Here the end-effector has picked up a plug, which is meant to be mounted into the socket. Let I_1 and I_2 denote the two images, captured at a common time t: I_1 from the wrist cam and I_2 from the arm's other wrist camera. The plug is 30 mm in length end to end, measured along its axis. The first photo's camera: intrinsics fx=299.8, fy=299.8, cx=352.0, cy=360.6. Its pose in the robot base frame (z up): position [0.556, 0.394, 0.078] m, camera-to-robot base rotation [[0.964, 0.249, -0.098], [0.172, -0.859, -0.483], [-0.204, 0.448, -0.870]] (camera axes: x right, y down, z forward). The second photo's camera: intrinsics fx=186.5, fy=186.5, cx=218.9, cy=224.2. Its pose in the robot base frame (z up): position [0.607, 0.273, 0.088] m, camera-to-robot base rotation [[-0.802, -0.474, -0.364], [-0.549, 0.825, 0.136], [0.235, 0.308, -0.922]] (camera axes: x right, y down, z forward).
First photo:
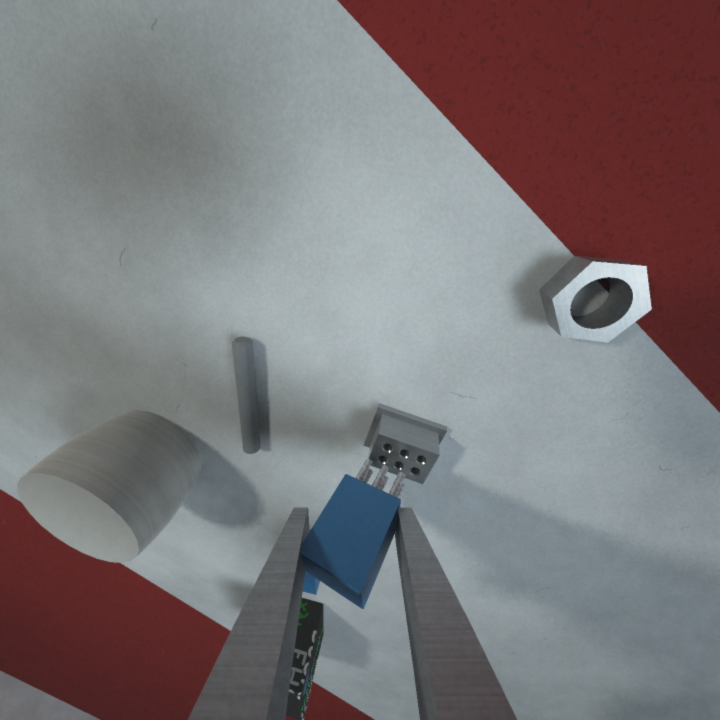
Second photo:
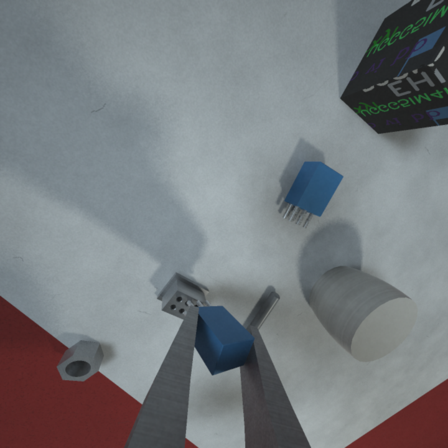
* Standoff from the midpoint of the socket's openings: 2 mm
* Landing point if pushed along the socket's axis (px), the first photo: [386, 466]
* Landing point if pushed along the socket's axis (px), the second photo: [195, 303]
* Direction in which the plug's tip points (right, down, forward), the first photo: [0.49, -0.55, 0.68]
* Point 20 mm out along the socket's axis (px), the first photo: [396, 522]
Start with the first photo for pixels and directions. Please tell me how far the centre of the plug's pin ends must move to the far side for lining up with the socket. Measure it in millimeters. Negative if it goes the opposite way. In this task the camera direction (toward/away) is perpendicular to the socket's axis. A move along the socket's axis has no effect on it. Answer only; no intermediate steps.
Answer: -4
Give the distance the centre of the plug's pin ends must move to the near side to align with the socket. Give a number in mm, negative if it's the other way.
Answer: 4
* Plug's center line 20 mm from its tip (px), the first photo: [352, 537]
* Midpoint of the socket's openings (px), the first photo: [401, 459]
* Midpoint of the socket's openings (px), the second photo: [184, 307]
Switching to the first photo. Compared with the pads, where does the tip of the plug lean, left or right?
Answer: Right
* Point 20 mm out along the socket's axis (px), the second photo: [188, 343]
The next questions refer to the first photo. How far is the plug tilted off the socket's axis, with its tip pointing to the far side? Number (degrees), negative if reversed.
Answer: -11.4
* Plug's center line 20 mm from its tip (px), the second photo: [219, 335]
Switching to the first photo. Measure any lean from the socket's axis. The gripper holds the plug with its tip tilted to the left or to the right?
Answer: The tip is tilted to the right.
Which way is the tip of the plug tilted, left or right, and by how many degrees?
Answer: Right, 17.3 degrees
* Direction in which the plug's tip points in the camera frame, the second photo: [-0.56, -0.22, 0.80]
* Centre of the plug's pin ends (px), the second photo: [196, 307]
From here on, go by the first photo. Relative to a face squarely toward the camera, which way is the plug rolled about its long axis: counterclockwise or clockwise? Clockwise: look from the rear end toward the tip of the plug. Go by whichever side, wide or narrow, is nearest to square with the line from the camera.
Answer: Counterclockwise
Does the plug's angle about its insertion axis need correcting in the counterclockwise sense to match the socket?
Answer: No.
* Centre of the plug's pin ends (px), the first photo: [385, 472]
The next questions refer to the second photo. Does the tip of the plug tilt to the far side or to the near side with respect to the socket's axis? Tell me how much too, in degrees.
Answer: 1.5° to the far side
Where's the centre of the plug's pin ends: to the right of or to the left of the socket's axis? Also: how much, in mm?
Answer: 5 mm right
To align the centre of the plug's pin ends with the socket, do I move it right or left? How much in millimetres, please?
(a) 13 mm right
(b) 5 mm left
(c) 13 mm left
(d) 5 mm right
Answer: b
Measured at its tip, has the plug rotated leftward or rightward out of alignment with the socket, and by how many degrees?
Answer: Leftward, 20.5°
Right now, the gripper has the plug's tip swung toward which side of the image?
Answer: Left
